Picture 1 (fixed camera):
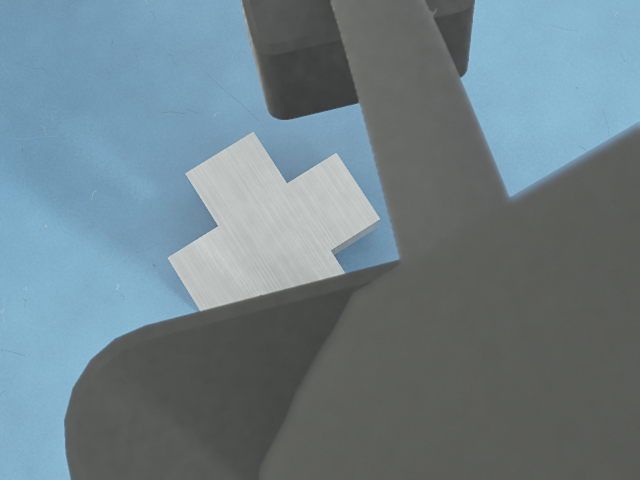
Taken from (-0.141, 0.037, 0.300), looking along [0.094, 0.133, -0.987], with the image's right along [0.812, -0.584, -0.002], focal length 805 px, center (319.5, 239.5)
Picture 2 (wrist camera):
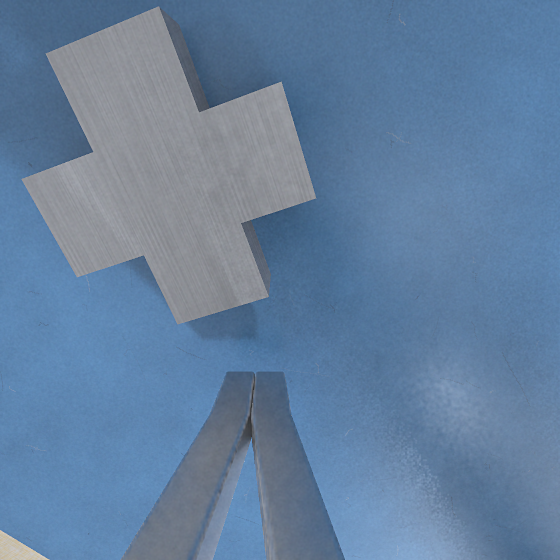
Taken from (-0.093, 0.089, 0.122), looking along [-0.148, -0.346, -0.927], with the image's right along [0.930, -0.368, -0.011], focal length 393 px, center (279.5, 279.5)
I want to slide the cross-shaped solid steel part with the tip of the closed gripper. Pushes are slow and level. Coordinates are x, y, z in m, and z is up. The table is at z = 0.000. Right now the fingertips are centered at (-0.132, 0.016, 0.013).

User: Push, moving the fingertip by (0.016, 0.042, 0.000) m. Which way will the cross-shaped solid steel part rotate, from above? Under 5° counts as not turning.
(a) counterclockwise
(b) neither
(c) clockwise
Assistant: a

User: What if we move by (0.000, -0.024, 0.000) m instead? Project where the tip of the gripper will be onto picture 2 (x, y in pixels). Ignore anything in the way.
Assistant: (282, 438)

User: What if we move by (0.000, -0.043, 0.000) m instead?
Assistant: (300, 474)
